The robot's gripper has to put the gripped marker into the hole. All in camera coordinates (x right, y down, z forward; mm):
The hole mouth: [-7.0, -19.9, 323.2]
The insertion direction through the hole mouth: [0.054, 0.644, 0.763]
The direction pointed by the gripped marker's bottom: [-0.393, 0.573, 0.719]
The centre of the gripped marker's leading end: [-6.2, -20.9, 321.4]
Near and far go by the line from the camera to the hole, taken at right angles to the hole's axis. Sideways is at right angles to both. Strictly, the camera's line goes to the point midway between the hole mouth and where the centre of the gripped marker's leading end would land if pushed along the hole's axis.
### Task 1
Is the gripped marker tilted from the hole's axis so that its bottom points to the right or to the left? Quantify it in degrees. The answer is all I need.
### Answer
left, 26°
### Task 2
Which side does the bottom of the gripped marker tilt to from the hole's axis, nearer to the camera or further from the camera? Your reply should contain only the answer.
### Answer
further
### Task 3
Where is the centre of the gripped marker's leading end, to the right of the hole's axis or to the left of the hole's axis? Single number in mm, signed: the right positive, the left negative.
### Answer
+0.9
